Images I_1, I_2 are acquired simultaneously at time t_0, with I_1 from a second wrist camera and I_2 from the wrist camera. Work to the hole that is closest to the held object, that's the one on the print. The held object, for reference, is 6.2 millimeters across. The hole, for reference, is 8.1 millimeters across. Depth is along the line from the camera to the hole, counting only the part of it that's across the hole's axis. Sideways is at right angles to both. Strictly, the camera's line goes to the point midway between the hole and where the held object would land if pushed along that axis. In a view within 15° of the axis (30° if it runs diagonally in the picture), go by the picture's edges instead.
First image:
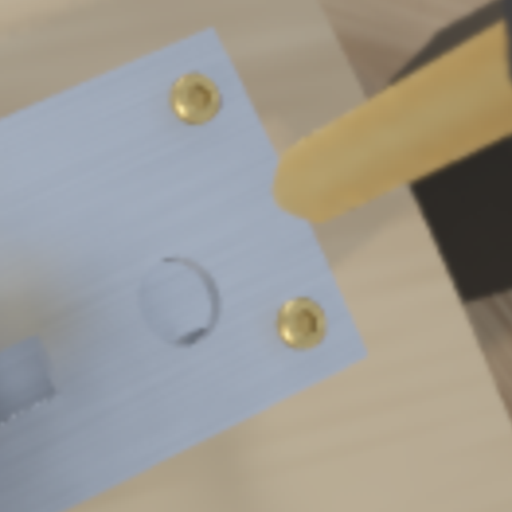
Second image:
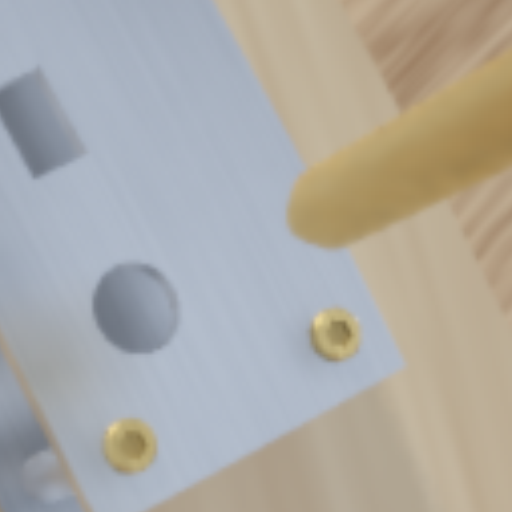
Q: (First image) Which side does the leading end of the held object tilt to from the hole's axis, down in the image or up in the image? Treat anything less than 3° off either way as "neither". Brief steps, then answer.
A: Leading end at [292, 192]
30 mm back along its center line: [489, 87]
If it were straight, that would be at [490, 102]
The difference has a component of 13.9 px up in the image
At about 16.25 px/mm, that's 13.9 / 16.25 = 0.9 mm
Its tail end leans asin(0.9 / 30) = 2° that way, so its leading end points down in the image
Final answer: neither
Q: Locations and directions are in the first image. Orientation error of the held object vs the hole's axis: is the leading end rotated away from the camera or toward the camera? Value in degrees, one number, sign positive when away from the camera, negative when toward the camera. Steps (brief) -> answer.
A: Leading end at [292, 192]
30 mm back along its center line: [489, 87]
If it were straight, that would be at [490, 102]
The difference has a component of 5.1 px away from the camera
At about 12.59 px/mm, that's 5.1 / 12.59 = 0.4 mm
Its tail end leans asin(0.4 / 30) = 1° that way, so its leading end points toward the camera
Final answer: -1
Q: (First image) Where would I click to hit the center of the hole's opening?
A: [179, 301]
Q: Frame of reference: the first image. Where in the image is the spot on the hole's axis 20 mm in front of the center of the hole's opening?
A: [270, 266]
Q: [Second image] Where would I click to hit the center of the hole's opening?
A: [136, 308]
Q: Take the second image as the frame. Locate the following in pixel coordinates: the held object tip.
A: [306, 219]
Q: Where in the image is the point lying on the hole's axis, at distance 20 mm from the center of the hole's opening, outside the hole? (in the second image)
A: [217, 260]
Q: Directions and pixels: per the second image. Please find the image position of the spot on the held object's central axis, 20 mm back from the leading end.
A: [432, 151]
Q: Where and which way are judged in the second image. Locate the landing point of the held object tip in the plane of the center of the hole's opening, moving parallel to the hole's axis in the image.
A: [181, 290]
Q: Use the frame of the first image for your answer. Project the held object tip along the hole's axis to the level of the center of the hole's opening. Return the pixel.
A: [162, 252]
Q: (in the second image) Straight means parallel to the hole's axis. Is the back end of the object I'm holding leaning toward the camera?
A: No.
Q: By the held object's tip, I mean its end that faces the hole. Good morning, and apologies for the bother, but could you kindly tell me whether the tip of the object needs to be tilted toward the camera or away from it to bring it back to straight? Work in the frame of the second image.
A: Away
